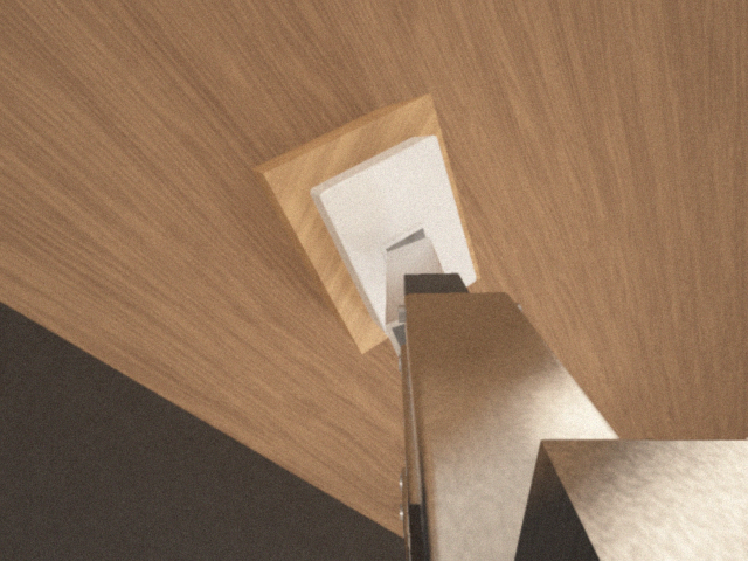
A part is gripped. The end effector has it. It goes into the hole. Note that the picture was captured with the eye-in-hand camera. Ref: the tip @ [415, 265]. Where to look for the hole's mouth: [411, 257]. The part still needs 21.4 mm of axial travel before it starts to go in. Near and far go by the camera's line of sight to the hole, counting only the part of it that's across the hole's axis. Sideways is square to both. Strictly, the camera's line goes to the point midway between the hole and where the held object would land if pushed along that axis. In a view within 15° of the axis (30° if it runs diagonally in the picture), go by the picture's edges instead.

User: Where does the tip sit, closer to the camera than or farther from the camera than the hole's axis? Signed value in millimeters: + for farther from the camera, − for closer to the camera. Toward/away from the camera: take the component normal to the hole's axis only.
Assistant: -8.8
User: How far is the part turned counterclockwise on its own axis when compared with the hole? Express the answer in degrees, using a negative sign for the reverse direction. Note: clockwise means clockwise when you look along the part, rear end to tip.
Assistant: 0
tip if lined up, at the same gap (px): [427, 265]
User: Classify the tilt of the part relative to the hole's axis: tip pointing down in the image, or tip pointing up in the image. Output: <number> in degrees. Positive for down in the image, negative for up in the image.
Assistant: -16
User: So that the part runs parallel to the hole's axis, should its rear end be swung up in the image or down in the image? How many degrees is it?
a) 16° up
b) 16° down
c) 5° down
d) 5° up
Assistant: a
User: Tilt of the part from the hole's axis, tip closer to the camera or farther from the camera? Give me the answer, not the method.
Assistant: farther
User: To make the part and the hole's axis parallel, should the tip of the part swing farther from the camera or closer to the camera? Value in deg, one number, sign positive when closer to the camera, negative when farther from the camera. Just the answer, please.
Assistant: 21
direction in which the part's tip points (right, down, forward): [0.04, -0.40, 0.91]
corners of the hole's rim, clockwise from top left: [385, 249], [422, 227], [435, 264], [400, 285]
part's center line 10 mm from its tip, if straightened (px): [423, 269]
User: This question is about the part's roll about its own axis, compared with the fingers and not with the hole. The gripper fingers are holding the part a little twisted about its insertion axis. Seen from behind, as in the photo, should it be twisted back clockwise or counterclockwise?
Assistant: Clockwise
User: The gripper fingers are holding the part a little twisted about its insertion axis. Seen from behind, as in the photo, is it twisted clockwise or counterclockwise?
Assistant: Counterclockwise
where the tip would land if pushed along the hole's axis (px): [400, 256]
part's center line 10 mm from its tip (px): [416, 271]
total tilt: 26°
